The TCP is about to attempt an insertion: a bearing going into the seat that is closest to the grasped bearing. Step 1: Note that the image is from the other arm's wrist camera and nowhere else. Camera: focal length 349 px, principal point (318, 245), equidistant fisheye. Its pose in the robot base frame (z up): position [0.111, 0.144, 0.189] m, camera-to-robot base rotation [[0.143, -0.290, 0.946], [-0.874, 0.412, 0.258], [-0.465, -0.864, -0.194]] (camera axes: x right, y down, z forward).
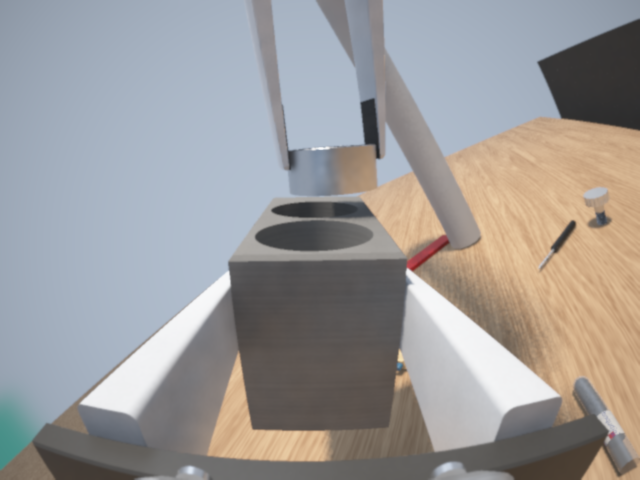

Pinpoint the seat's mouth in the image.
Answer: (314, 208)

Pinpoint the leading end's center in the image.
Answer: (333, 188)

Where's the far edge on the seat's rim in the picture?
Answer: (315, 201)

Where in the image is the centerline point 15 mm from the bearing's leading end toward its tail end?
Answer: (331, 156)

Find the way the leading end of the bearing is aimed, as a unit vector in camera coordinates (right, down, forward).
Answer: [0.08, 0.96, 0.29]

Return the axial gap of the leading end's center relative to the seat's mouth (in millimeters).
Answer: 10 mm

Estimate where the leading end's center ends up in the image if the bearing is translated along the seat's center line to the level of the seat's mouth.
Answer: (333, 209)

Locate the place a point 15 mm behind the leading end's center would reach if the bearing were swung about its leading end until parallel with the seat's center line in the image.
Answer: (333, 156)

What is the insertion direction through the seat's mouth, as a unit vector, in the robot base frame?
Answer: [0.00, 0.46, -0.89]

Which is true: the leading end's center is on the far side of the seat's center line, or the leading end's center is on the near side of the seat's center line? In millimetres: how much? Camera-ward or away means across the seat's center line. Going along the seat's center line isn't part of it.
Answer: Hard to tell from this view: somewhere between 10 mm to the near side and 1 mm to the far side. I'd look again from closer, or from another side.

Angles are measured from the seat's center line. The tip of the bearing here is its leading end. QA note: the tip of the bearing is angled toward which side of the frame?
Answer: Right

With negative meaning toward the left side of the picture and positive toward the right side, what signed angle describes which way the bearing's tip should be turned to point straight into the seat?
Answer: -3.6°

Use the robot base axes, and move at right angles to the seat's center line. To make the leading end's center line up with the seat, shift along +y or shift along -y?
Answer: +y

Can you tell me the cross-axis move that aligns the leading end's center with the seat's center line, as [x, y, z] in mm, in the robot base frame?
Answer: [1.0, 8.1, 4.2]

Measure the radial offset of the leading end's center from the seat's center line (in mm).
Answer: 9 mm
